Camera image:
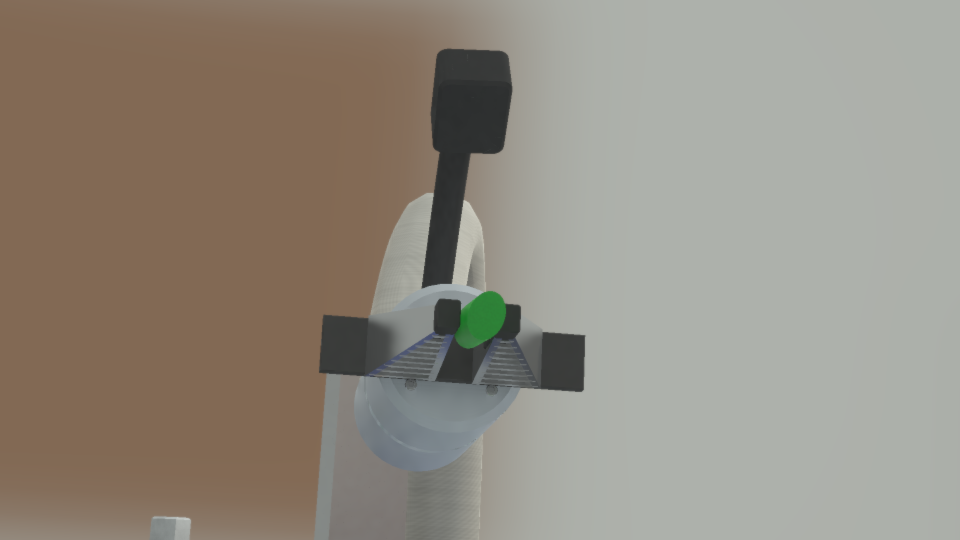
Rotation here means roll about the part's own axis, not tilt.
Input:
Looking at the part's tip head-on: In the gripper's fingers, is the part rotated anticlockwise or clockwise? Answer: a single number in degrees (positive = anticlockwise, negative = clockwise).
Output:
-17

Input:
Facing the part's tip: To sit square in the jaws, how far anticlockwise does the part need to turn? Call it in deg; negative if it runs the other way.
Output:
17

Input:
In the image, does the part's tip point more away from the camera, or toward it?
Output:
toward

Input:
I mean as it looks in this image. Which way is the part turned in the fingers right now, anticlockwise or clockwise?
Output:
clockwise
